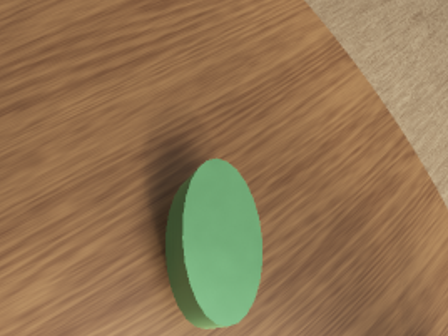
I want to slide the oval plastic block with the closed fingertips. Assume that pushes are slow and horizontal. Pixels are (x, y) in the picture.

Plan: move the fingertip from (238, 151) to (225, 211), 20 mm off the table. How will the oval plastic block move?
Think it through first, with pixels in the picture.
In the picture, it goes mostly down.
The center of mass is at (213, 245).
The push's line passes through the center of mass.
Pushing down, through the center of mass, slides it with almost no turn.
Answer: It slides along with almost no turn.
